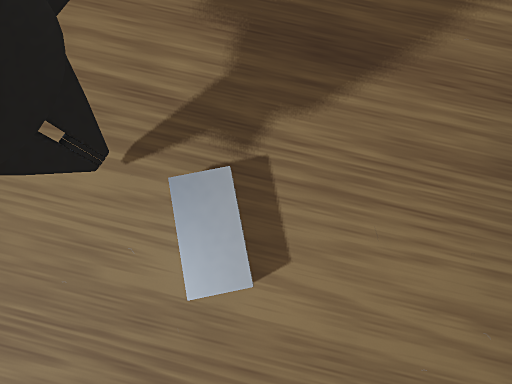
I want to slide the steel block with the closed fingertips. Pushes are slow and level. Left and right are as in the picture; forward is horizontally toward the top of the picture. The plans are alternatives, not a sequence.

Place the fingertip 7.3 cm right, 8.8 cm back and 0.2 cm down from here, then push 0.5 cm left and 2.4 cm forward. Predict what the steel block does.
It slides along with almost no turn.

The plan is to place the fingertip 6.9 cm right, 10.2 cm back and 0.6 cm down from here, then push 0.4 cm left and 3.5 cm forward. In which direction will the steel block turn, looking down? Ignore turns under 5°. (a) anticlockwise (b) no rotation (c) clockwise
b

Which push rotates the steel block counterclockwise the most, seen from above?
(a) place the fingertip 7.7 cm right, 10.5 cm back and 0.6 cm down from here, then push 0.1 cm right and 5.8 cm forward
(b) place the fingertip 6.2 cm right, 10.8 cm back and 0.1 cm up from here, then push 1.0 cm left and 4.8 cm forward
(a)

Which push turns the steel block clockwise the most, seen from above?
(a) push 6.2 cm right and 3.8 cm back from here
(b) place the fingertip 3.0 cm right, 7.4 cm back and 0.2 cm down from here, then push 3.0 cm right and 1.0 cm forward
(a)

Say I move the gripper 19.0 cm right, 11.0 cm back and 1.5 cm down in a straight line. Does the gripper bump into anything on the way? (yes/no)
yes
